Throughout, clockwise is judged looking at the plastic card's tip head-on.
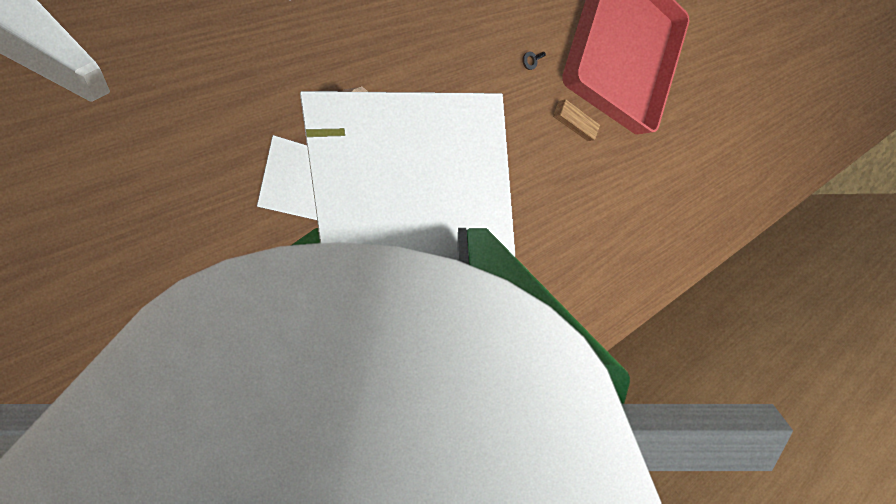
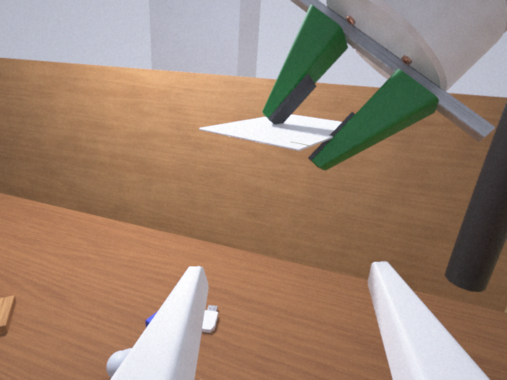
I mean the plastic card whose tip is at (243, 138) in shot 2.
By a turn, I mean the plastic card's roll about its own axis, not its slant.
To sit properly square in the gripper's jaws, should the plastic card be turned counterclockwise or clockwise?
clockwise
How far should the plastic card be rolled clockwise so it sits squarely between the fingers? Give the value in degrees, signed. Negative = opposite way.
29.7
